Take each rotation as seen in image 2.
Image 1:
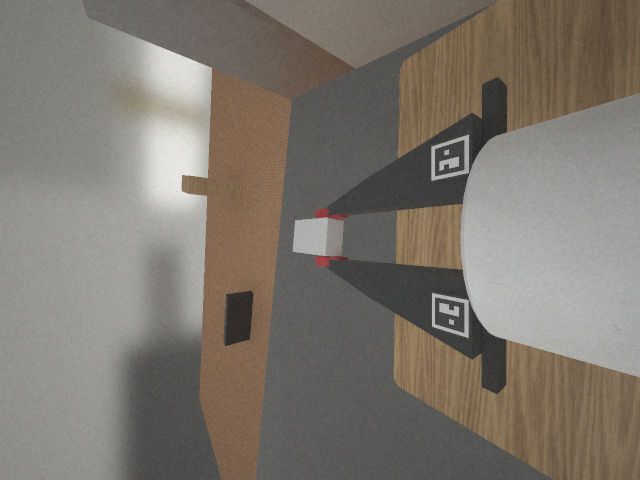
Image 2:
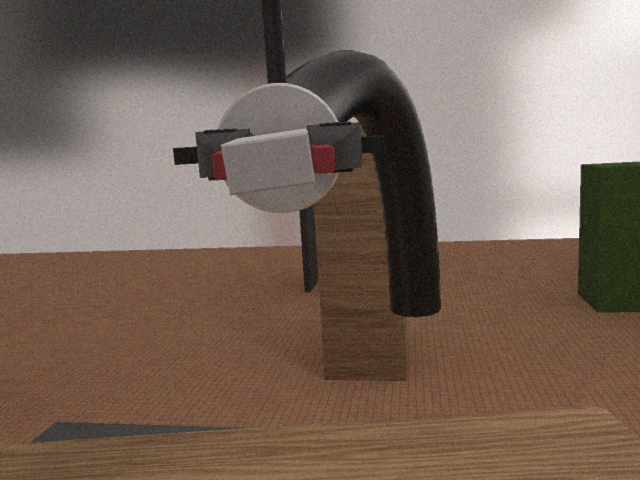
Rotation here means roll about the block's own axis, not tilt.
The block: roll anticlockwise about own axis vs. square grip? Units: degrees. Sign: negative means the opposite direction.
+5
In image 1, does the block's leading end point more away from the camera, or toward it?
away
